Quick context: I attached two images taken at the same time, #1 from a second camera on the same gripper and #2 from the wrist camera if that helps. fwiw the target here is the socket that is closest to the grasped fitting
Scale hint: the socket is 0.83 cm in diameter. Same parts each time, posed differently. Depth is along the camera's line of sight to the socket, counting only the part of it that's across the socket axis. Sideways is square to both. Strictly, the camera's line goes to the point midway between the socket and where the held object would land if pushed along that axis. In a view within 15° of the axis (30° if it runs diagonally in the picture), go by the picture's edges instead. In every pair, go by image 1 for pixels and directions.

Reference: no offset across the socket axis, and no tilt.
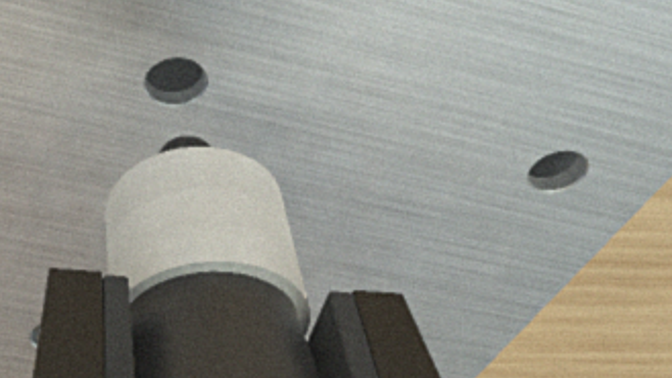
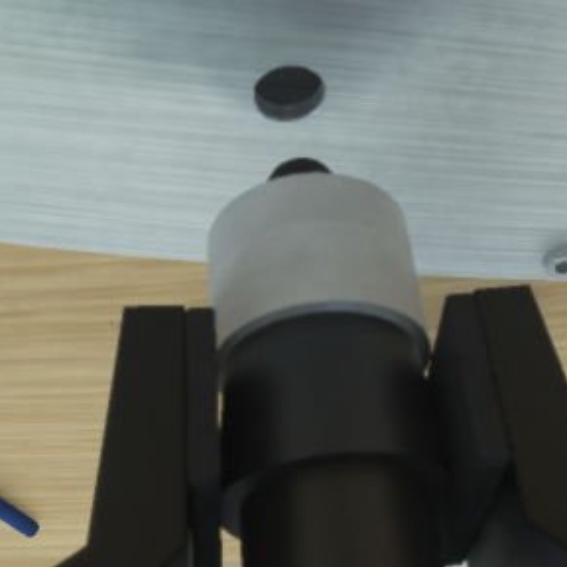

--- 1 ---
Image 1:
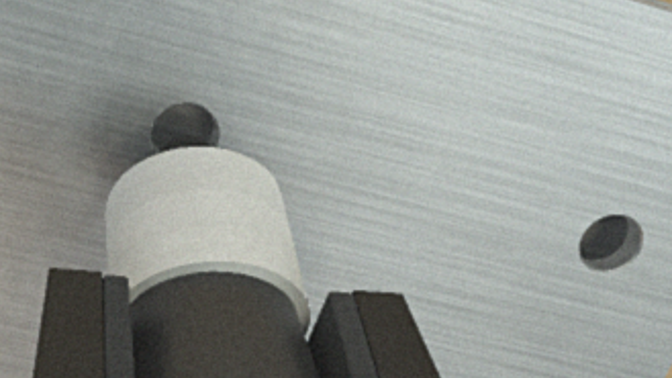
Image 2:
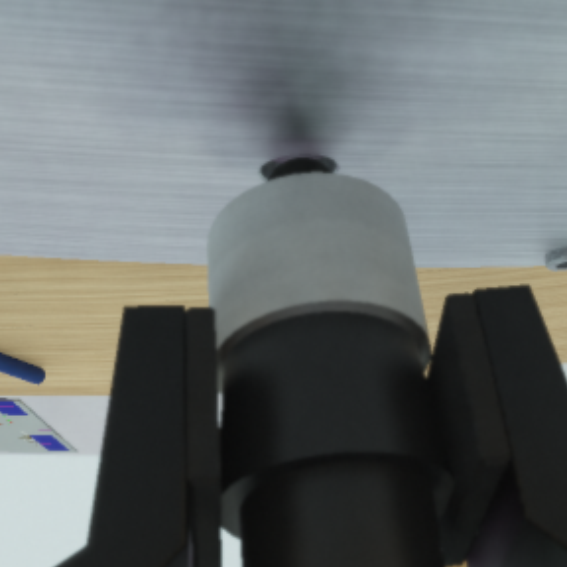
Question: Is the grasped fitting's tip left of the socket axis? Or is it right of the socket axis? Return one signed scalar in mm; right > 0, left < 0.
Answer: -1
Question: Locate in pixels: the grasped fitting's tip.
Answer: (185, 154)
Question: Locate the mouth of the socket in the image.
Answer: (184, 135)
